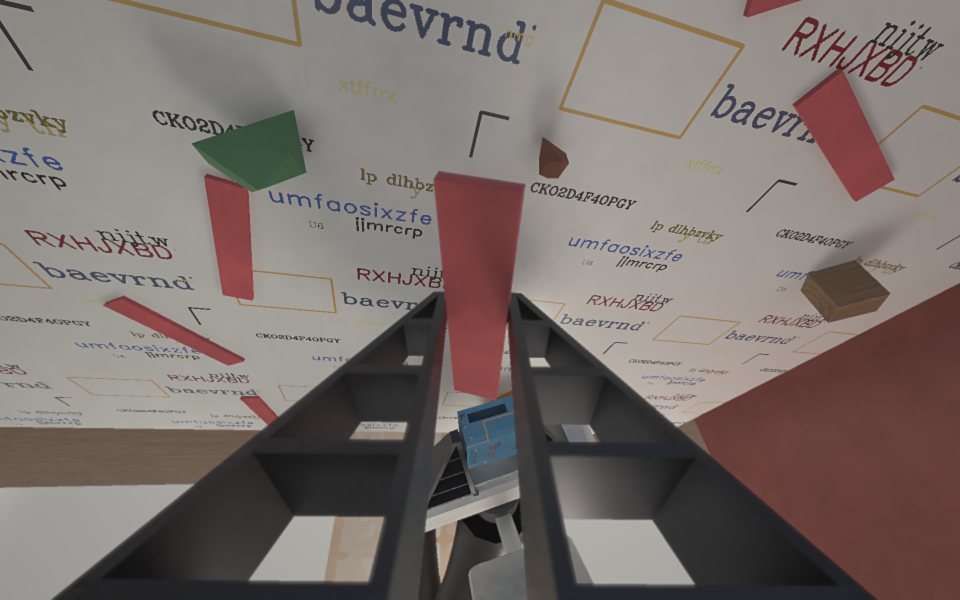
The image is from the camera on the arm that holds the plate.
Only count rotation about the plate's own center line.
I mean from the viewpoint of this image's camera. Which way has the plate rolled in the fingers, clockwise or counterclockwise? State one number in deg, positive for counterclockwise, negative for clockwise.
-14
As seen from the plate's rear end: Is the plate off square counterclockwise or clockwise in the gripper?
clockwise
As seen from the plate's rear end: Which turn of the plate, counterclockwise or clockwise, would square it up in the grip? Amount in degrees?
counterclockwise, 14°
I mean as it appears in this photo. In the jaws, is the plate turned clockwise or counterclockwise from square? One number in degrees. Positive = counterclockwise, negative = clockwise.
-14
